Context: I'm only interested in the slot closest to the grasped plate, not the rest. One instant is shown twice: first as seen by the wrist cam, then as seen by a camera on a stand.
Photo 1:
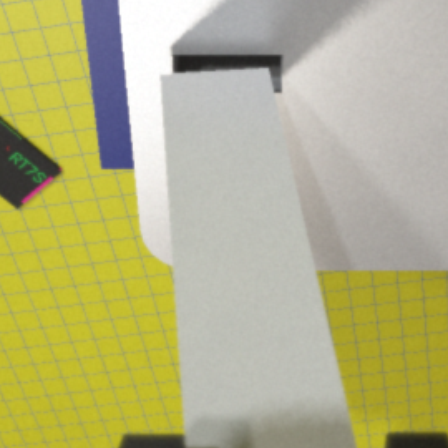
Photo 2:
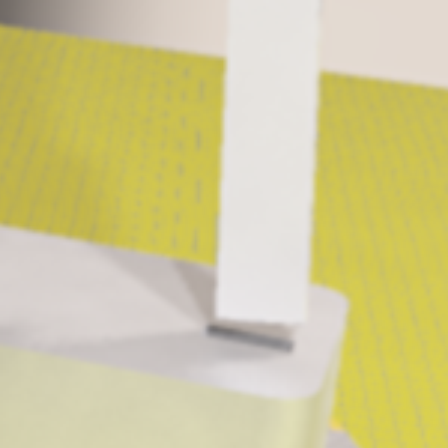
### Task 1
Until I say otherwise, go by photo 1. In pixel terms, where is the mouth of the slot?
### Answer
[227, 74]

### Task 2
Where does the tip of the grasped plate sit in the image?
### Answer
[214, 87]

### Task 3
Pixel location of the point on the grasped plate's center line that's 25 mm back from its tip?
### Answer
[229, 188]

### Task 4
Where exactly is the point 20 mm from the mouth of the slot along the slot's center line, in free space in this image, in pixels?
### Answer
[224, 144]

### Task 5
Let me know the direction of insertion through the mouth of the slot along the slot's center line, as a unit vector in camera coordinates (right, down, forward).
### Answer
[-0.01, -0.65, 0.76]

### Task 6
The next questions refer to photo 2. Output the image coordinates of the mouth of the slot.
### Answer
[248, 338]

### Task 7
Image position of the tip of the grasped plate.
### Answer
[261, 317]

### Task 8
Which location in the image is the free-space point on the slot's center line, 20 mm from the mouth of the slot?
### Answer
[264, 232]

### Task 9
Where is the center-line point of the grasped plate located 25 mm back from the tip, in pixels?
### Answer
[267, 182]

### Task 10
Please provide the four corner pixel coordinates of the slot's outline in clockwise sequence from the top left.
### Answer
[207, 324], [295, 341], [290, 352], [201, 335]

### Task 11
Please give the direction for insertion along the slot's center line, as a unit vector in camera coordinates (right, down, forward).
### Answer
[-0.14, 0.97, 0.17]

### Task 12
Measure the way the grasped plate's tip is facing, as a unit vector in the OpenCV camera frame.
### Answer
[-0.04, 0.99, 0.12]

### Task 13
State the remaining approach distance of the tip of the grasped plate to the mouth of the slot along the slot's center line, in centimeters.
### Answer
0.4 cm

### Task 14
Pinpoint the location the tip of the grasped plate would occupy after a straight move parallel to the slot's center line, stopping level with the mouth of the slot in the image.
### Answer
[258, 339]

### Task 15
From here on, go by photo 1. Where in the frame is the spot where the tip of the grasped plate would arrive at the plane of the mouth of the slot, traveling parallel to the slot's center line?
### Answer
[215, 74]

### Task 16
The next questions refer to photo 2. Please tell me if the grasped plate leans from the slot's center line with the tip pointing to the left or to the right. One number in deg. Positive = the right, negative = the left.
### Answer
5.9

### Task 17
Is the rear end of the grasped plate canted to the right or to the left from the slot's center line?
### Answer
Left

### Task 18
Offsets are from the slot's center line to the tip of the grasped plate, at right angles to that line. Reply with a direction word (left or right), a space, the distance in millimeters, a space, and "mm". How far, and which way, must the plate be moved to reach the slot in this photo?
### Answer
left 2 mm

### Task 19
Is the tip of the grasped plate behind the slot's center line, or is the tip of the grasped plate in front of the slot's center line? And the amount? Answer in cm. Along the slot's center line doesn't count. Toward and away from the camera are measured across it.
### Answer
0.0 cm

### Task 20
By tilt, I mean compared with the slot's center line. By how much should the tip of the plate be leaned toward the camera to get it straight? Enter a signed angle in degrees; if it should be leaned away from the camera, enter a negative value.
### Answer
-2.8°

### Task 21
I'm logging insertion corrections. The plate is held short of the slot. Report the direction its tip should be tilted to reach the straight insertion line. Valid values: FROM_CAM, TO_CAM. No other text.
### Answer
FROM_CAM

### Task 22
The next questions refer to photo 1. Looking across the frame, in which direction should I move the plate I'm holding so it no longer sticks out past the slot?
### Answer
To the right.
